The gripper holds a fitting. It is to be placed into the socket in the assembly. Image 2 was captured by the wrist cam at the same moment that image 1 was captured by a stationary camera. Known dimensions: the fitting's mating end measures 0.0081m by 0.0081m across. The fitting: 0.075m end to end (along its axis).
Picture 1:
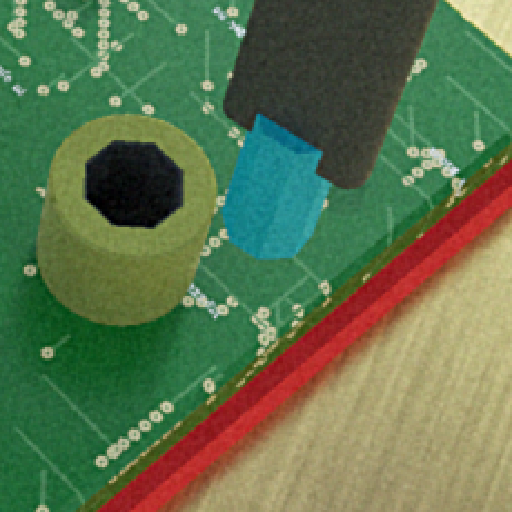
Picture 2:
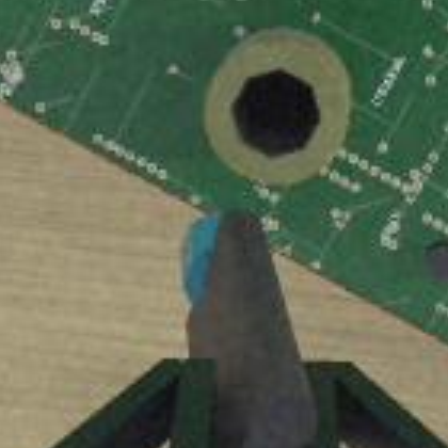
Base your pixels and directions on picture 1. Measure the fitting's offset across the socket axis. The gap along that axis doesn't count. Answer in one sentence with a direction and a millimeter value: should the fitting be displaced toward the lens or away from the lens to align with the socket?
It should be displaced 6 mm away from the lens.
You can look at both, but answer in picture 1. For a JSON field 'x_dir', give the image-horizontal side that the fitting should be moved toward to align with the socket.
left
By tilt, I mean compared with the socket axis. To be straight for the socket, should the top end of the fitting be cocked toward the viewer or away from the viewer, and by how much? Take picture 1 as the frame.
Toward the viewer, 7°
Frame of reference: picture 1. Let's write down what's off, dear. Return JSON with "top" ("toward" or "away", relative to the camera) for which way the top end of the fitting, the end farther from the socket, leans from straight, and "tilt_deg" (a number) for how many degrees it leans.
{"top": "away", "tilt_deg": 7}
